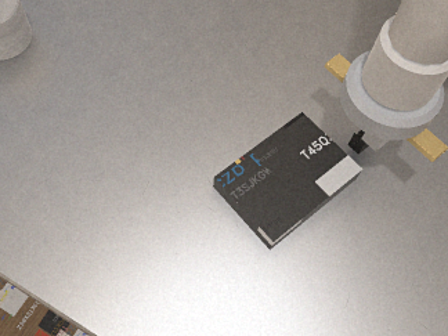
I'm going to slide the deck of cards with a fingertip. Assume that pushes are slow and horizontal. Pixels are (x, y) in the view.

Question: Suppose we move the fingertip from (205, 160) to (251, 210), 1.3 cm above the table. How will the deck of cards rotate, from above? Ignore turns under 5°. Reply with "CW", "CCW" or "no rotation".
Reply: CCW
